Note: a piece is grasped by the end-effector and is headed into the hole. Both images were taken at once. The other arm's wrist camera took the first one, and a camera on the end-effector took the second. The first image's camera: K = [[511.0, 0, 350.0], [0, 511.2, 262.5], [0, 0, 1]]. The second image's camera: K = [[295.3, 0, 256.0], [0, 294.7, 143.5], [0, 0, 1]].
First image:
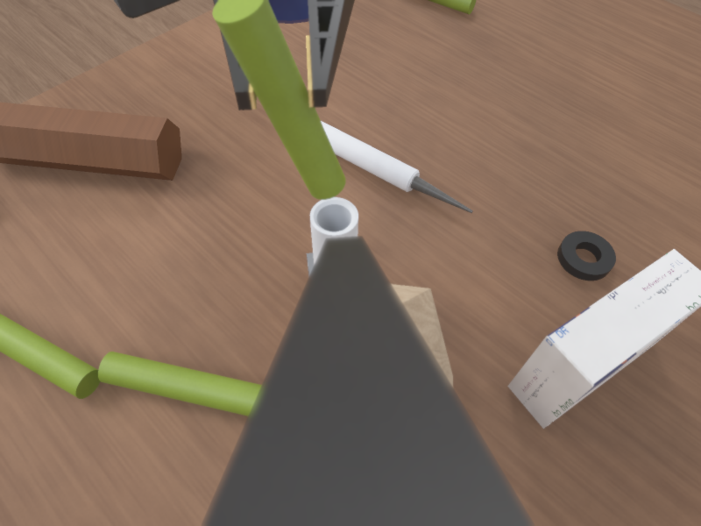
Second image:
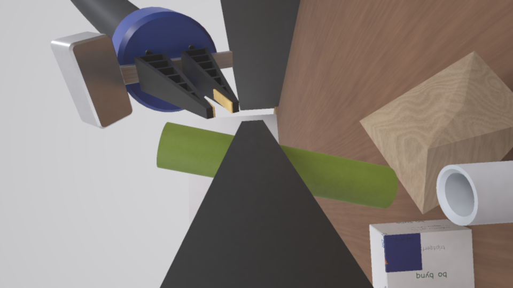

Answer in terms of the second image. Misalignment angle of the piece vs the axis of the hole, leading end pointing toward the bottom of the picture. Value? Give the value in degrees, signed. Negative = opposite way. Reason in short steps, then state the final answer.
Leading end at (384, 187)
50 mm back along its center line: (234, 158)
If it were straight, that would be at (231, 197)
The difference has a component of 36.8 px toward the top of the picture
At about 3.17 px/mm, that's 36.8 / 3.17 = 11.6 mm
Its back end leans asin(11.6 / 50) = 13° that way, so its leading end points toward the bottom of the picture
Answer: 13

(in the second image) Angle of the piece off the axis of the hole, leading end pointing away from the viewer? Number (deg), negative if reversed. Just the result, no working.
9

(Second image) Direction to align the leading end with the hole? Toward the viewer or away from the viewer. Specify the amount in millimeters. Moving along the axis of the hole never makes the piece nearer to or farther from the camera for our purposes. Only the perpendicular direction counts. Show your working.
The second image: leading end at (384, 187), hole at (455, 194)
The first image: leading end at (327, 184), hole at (334, 215)
Let g be the gap along the axis, d the offset away from the second image's camera, and s the offset downward in the second image
s ≈ -3.7 mm
In the second image it looks 18.8 mm out along the axis: 0.84 g + 0.55 d + 0.01 s = 18.8
In the first image it looks 11.4 mm out along the axis: 0.62 g - 0.57 d + 0.53 s = 11.4
Solving: g = 22.1 mm, d = 0.6 mm
Answer: 0.6 mm toward

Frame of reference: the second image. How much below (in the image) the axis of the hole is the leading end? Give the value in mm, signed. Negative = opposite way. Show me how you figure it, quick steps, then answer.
Leading end at (384, 187), hole at (455, 194)
Gap along the axis ≈ 22.0 mm
Pushed straight in, it lands at (451, 183)
Its miss has a component of 11.8 px toward the top of the picture
Scale that way ≈ 3.15 px/mm
Offset = 11.8 / 3.15 = 3.7 mm
Answer: -3.7

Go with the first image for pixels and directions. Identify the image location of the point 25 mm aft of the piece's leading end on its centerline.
(303, 136)

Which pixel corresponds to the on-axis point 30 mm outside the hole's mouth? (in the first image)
(333, 162)

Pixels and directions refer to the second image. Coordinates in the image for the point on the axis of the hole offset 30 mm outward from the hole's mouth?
(362, 200)

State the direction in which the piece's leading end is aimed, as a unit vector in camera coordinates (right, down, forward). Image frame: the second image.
[0.97, 0.20, 0.12]

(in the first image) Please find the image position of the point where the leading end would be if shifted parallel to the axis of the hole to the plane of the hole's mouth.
(328, 221)
